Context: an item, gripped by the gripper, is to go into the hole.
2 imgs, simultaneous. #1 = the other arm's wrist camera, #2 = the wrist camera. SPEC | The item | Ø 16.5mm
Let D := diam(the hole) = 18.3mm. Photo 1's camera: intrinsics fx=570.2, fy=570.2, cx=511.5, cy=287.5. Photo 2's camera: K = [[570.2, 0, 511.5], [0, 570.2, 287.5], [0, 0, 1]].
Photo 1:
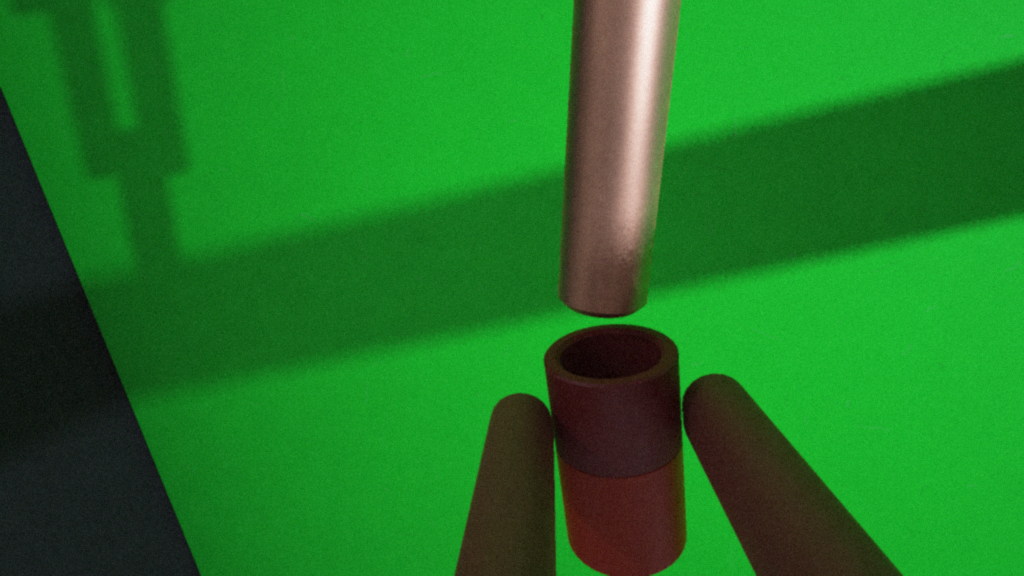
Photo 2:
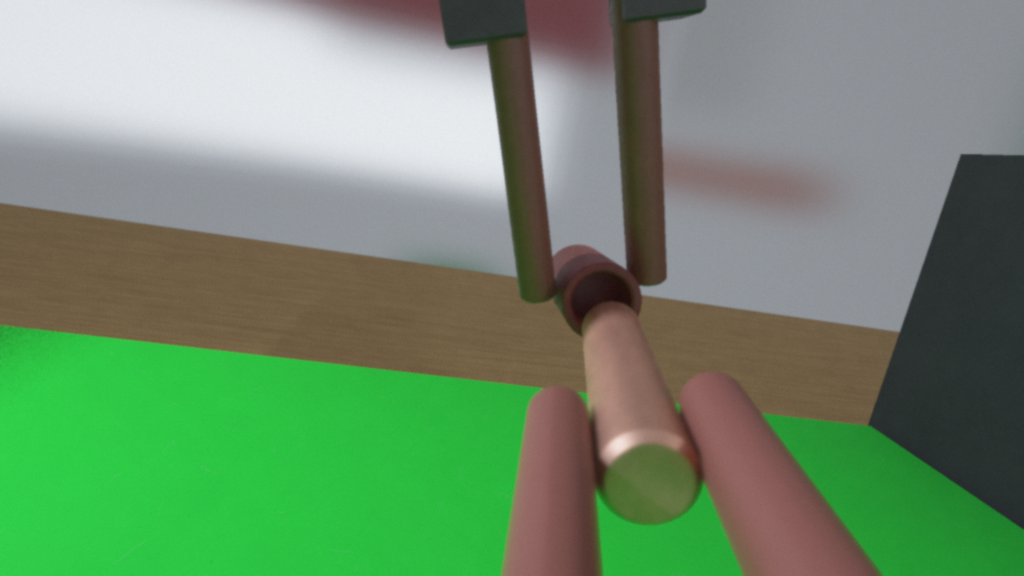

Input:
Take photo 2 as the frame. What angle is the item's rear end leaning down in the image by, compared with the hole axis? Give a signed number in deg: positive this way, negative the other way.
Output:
1

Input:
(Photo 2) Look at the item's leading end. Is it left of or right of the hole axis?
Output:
right

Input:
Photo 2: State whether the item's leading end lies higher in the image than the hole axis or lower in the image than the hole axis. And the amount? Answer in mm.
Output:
lower, 5.9 mm

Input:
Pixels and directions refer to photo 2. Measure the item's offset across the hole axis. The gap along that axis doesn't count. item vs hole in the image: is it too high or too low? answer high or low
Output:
low
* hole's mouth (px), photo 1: (609, 351)
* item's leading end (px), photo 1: (601, 303)
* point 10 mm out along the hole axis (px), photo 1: (604, 300)
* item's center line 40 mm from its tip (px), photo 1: (620, 77)
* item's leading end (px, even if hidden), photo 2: (610, 328)
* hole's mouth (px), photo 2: (602, 302)
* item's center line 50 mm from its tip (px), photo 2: (629, 400)
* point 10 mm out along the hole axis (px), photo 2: (610, 310)
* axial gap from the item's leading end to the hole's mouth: 7.0 mm
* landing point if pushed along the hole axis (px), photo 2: (605, 321)
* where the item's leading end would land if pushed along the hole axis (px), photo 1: (604, 337)

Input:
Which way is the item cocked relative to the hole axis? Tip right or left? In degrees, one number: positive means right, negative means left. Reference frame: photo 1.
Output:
-9

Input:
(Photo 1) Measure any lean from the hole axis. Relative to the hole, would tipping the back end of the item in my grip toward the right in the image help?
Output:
No
